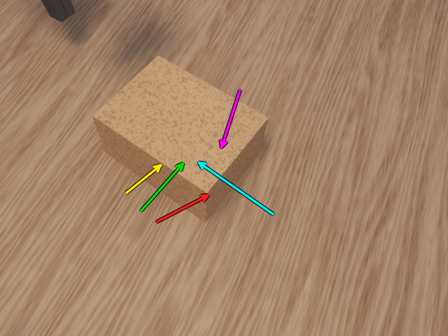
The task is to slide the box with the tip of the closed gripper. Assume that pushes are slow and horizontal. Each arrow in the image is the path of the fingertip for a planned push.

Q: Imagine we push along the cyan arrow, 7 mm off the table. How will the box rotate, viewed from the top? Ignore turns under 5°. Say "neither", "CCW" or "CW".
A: neither
